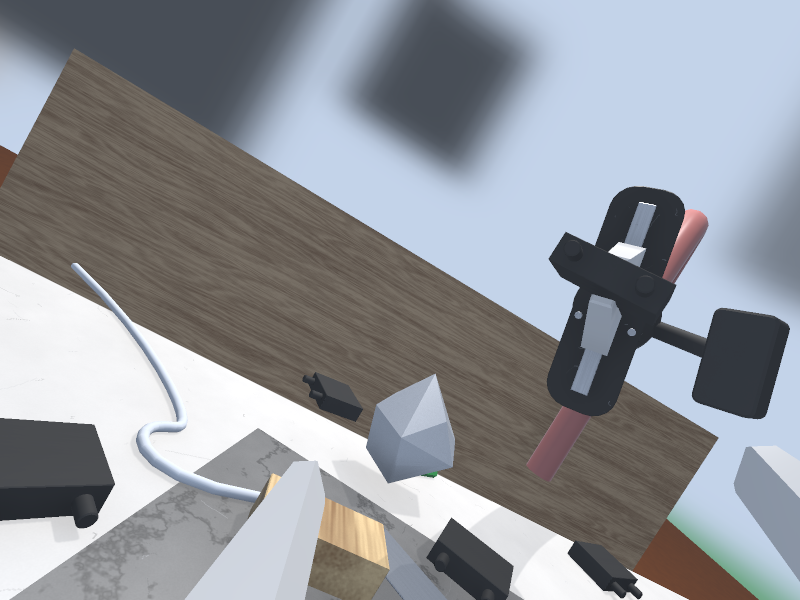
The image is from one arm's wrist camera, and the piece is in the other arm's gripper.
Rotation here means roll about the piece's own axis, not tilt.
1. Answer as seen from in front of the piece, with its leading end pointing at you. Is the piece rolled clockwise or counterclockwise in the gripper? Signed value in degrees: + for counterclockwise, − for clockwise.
-12

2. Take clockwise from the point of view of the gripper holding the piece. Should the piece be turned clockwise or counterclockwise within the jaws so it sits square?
clockwise

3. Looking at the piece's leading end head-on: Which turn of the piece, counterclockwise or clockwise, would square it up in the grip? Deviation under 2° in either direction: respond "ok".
counterclockwise

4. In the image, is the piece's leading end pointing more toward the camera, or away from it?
toward
